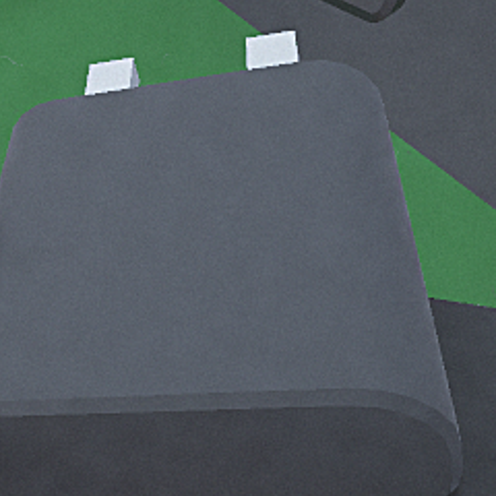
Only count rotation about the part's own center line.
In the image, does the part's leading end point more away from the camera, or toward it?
away
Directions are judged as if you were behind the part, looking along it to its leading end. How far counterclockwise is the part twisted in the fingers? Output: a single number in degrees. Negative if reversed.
20
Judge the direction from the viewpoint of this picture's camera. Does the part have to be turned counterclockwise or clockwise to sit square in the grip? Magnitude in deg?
20 degrees clockwise
